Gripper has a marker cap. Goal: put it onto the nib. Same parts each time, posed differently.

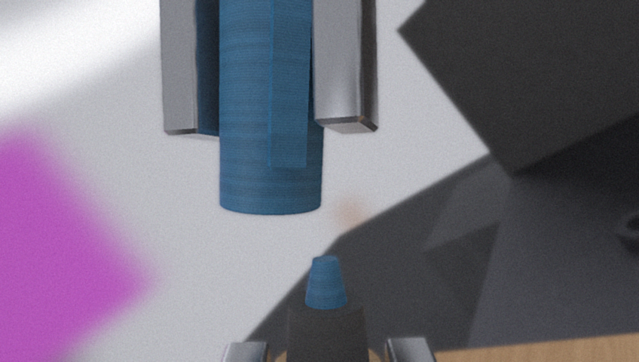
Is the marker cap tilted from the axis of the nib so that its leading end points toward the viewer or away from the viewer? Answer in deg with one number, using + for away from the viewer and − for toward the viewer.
6
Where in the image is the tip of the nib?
(324, 258)

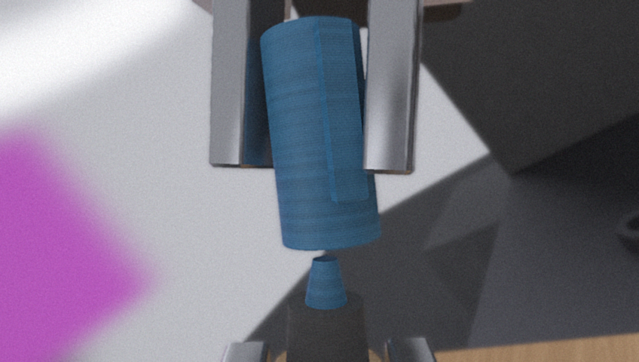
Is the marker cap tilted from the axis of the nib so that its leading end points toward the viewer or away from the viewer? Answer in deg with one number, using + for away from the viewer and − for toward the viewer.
0
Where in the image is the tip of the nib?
(324, 258)

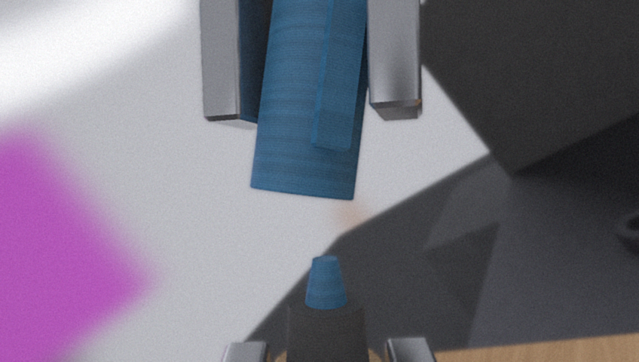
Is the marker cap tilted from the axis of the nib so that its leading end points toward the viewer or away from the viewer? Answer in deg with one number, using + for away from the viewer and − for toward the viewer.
-3
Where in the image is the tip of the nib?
(324, 258)
